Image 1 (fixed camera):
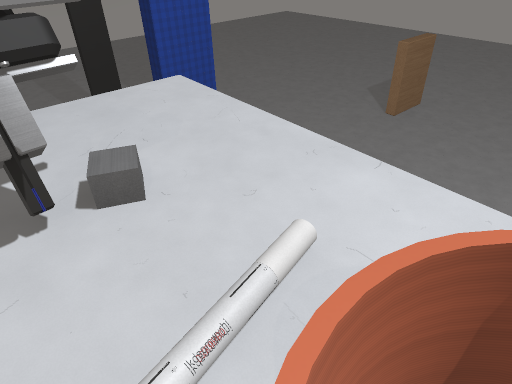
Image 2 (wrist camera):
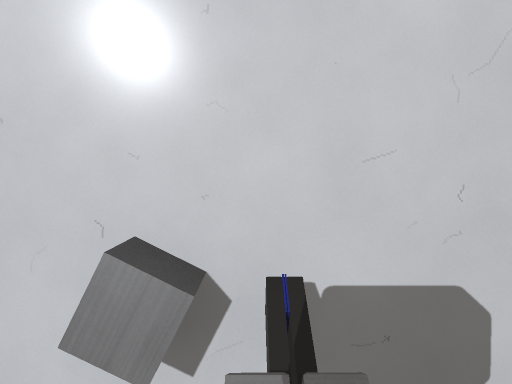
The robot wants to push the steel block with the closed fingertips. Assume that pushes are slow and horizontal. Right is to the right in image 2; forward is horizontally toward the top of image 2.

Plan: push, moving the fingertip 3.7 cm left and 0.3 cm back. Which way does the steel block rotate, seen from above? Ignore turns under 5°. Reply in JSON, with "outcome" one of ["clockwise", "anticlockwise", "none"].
{"outcome": "anticlockwise"}

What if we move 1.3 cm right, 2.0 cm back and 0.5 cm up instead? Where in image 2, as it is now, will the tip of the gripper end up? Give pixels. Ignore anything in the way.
(320, 353)
